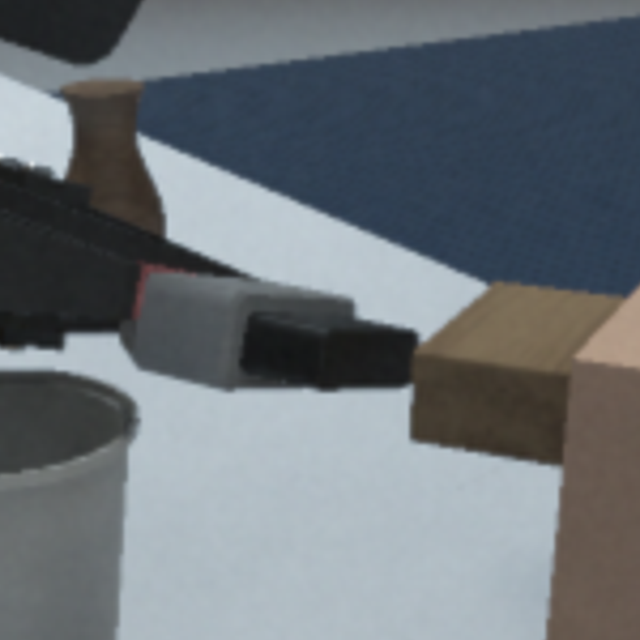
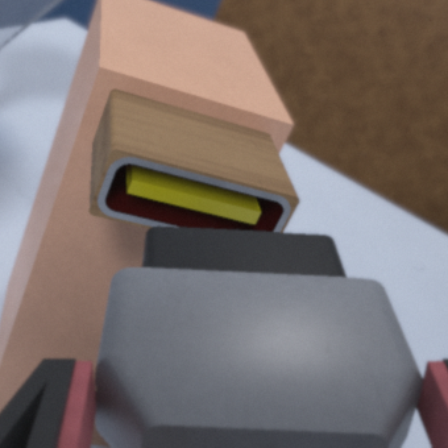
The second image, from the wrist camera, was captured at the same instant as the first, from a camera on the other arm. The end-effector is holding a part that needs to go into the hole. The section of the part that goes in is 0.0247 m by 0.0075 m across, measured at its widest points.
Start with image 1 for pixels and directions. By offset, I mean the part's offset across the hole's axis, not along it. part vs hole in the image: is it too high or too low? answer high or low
low

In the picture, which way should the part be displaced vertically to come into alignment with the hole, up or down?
Up

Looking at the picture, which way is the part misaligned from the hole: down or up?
Down

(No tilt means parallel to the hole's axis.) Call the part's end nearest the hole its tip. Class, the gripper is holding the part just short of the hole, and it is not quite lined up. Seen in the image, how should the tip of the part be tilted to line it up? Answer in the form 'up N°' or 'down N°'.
up 3.4°

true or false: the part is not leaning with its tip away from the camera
true

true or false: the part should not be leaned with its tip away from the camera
false

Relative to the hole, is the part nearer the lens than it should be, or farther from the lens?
Nearer

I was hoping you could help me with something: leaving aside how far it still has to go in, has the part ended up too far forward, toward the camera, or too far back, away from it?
forward

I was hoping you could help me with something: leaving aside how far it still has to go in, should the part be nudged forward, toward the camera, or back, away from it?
back
